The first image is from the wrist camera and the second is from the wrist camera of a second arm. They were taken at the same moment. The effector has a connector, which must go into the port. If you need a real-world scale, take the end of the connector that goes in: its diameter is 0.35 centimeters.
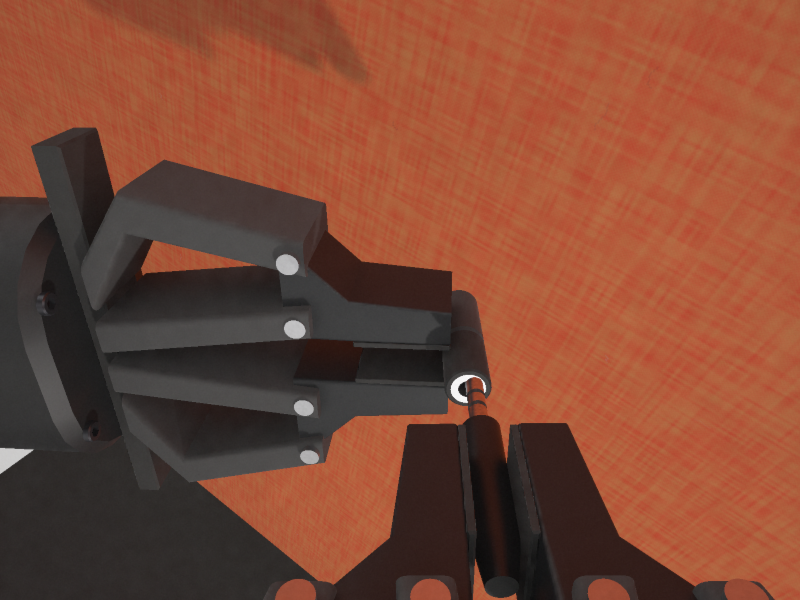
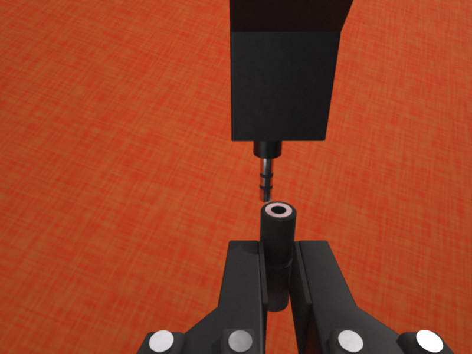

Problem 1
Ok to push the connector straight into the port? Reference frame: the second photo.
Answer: Not yet. Shift the connector 4 mm right. Then guide it straight in.
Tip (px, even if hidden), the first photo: (473,382)
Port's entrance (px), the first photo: (468,388)
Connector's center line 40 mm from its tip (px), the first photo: (497,555)
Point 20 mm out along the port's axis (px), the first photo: (476,458)
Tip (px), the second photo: (265,200)
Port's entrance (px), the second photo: (278,209)
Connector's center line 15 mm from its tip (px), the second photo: (267,149)
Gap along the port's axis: 3 mm
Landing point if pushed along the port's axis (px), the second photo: (265,208)
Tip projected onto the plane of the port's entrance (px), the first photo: (472,374)
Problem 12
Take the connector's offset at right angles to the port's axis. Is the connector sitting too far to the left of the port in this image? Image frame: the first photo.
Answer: No
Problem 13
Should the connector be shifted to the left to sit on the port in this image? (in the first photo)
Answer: Yes
